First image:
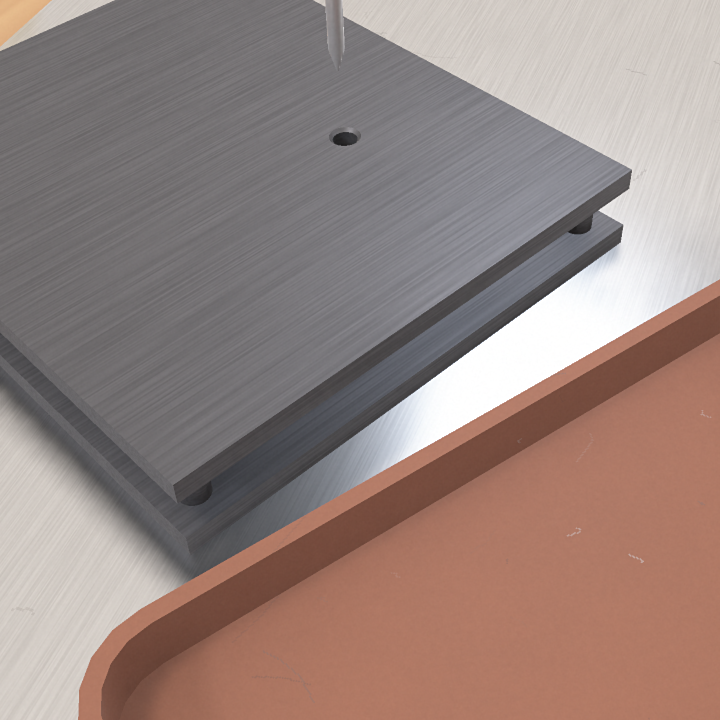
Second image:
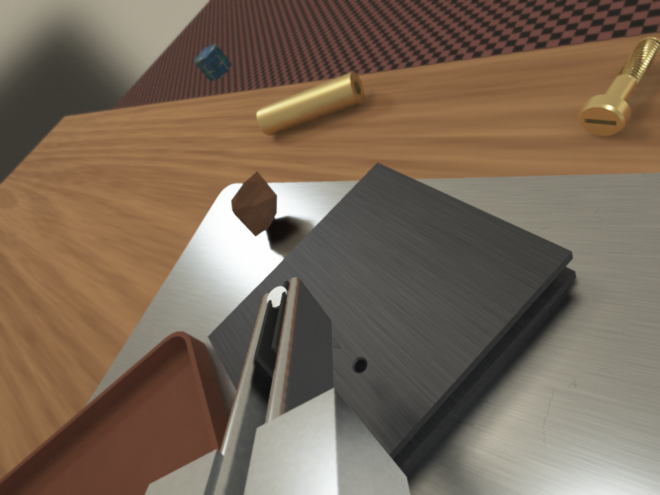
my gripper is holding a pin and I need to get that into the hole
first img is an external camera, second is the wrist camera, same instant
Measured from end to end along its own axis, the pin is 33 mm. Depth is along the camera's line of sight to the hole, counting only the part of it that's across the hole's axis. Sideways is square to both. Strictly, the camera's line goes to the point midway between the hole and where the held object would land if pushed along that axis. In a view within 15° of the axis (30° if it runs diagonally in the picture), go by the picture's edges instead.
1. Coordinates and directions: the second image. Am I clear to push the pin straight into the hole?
Yes. It's lined up and straight, so push it straight in.
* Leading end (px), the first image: (337, 70)
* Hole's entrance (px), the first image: (344, 136)
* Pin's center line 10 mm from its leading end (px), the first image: (334, 13)
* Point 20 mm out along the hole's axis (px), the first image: (338, 29)
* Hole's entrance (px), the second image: (359, 365)
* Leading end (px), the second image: (340, 348)
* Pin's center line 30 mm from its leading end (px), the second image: (284, 302)
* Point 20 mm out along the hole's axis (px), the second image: (329, 340)
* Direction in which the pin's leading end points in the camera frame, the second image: [0.49, 0.55, 0.68]
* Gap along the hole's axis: 13 mm
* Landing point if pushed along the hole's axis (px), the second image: (359, 363)
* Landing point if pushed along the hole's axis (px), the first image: (341, 136)
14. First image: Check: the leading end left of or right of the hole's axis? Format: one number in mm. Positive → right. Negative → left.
-1
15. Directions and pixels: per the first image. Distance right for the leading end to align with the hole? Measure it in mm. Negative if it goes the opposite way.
1
